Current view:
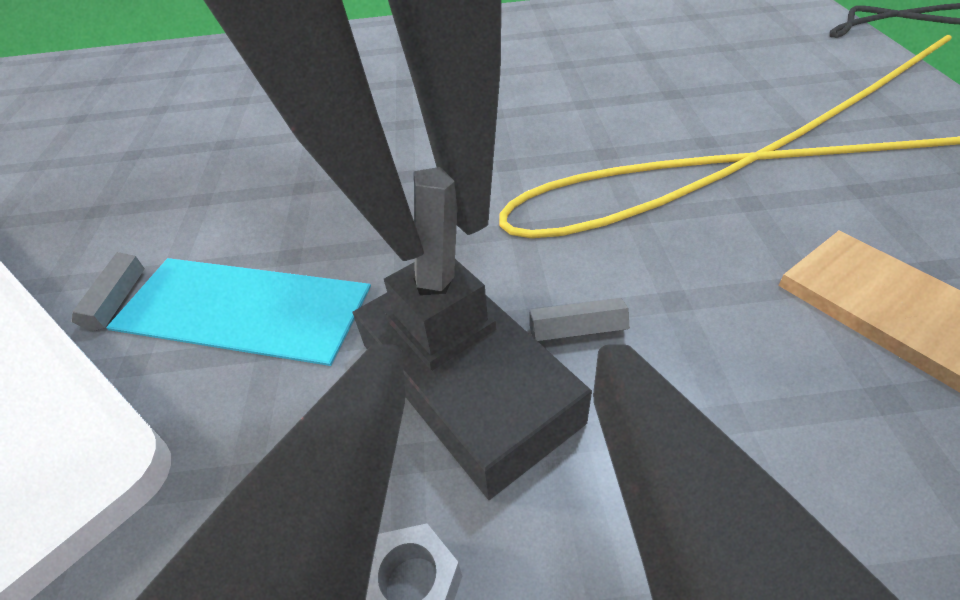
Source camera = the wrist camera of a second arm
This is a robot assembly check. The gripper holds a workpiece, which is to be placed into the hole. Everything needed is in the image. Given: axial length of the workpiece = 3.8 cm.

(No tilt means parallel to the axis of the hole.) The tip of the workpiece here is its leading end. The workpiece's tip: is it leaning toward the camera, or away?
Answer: toward
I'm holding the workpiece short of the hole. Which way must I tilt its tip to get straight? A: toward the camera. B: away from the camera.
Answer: B
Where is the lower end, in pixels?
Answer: (432, 279)
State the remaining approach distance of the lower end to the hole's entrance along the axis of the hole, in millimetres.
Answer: 1.2 mm
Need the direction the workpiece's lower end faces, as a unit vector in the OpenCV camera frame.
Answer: [-0.07, 0.76, 0.64]
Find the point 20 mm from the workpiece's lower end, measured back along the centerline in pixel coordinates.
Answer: (433, 229)
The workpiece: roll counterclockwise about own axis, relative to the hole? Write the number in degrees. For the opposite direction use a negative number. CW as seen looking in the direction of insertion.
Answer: -10
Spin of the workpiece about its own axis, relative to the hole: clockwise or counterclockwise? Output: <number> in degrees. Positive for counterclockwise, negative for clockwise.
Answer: -10
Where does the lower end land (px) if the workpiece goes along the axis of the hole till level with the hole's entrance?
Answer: (433, 281)
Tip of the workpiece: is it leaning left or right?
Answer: Left.
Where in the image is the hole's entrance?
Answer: (433, 281)
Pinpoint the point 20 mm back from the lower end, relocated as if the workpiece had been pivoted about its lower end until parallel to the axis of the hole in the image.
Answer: (424, 234)
